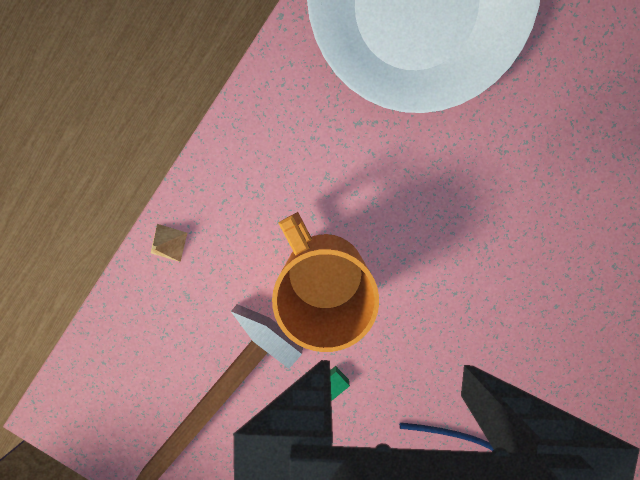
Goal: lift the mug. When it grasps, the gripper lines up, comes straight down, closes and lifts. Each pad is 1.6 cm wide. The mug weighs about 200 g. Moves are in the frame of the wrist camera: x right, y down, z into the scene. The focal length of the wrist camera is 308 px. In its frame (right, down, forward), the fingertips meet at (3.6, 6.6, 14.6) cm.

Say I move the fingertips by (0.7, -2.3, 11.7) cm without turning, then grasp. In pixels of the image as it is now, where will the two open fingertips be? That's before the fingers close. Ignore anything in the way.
(332, 289) and (406, 291)

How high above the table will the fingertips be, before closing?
4.4 cm

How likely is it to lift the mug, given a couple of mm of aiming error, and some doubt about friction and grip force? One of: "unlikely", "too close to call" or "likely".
likely

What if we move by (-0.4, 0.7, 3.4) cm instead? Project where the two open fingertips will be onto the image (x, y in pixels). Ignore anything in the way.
(320, 362) and (428, 366)

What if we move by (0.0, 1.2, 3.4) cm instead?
(327, 370) and (435, 374)

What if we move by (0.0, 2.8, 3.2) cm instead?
(327, 399) and (436, 403)

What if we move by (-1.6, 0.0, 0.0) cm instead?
(295, 375) and (428, 380)

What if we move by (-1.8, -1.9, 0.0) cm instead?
(292, 336) and (425, 340)

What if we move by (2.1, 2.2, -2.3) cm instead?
(384, 456) and (542, 462)

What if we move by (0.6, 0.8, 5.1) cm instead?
(336, 353) and (435, 356)
